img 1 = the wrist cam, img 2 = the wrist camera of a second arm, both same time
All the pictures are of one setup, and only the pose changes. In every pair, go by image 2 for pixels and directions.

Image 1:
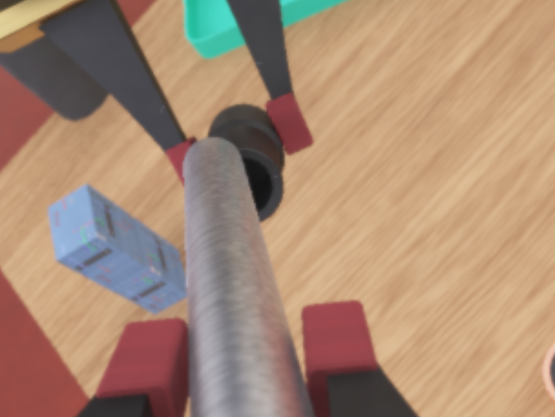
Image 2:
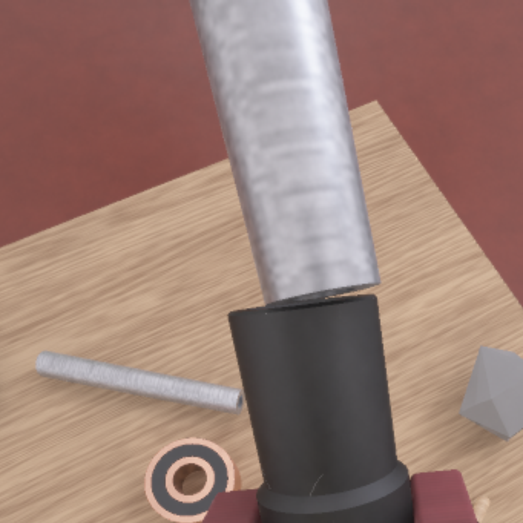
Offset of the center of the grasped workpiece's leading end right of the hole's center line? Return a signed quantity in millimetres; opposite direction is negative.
3
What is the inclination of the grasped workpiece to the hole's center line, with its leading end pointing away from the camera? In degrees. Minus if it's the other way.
-5
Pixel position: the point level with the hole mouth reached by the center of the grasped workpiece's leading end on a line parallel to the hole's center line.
[325, 302]

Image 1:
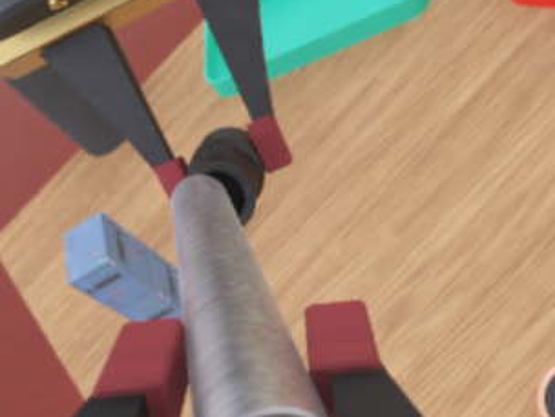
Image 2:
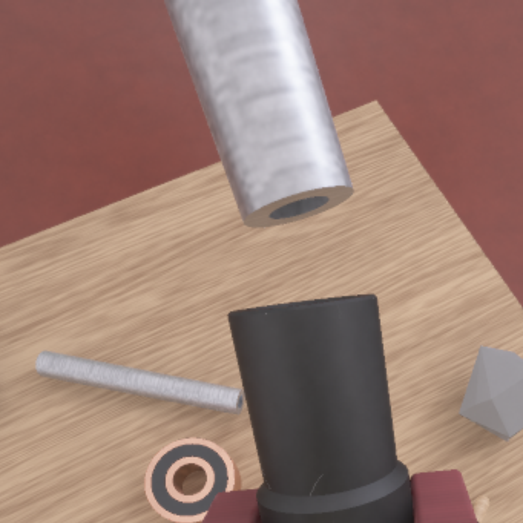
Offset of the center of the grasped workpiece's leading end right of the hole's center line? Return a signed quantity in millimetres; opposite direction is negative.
2
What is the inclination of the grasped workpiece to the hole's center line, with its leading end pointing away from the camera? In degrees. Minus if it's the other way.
-5
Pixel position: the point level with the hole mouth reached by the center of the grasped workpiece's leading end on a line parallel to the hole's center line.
[314, 302]

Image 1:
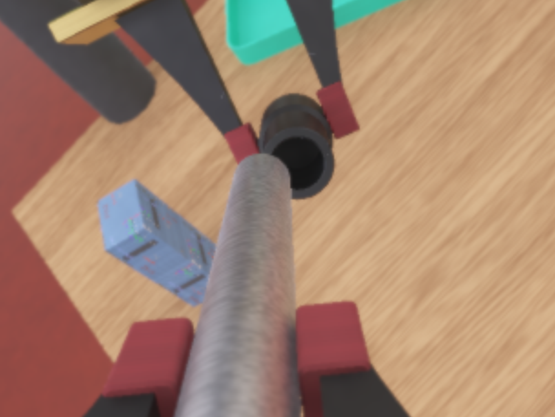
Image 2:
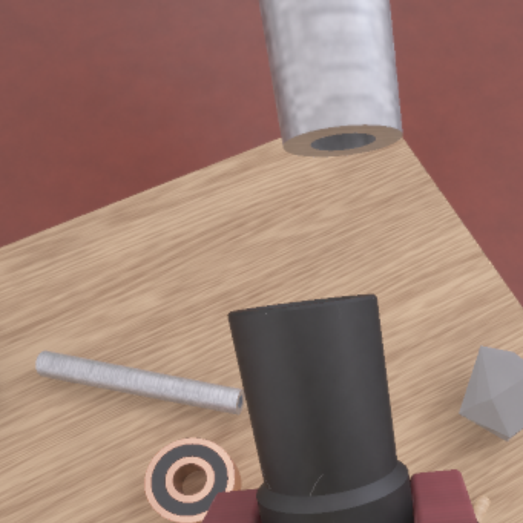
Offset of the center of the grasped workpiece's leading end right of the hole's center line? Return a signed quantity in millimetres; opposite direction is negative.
8
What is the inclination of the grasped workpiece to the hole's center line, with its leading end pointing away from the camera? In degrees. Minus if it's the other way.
0
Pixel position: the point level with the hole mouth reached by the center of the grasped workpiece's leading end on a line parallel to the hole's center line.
[363, 296]

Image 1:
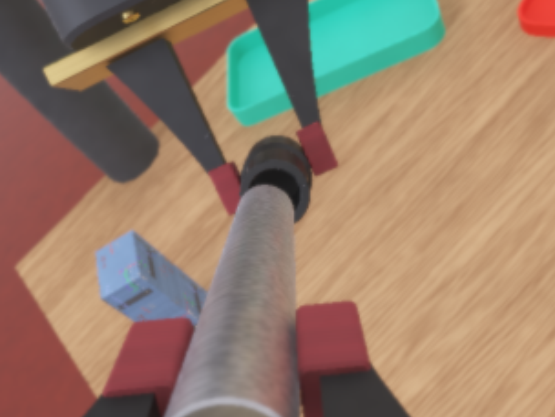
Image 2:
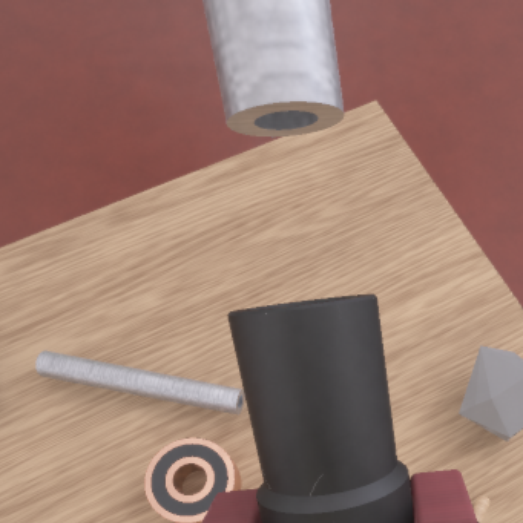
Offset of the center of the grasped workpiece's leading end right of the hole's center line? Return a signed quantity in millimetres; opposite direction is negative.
2
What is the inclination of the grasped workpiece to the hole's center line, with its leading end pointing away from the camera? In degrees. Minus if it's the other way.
0
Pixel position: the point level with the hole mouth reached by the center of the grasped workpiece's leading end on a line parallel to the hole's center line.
[315, 301]

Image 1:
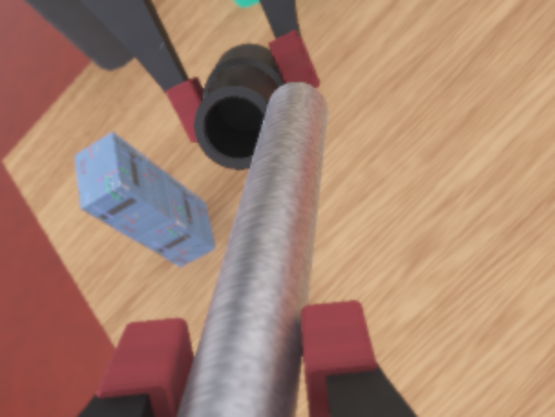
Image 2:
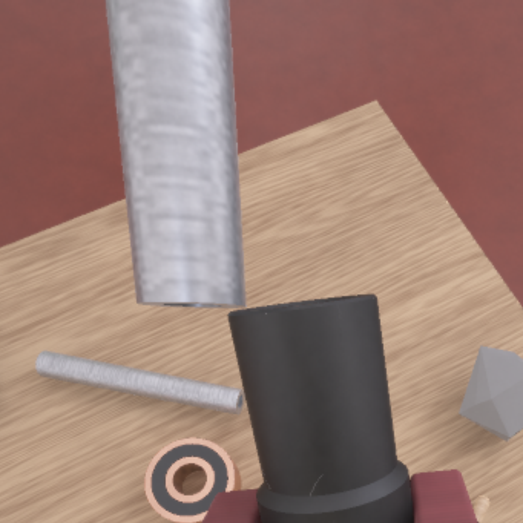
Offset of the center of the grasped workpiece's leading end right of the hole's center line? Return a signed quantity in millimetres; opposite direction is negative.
-14
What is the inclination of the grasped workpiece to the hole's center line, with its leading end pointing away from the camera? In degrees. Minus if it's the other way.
-4
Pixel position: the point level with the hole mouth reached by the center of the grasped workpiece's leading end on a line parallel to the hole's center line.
[195, 315]
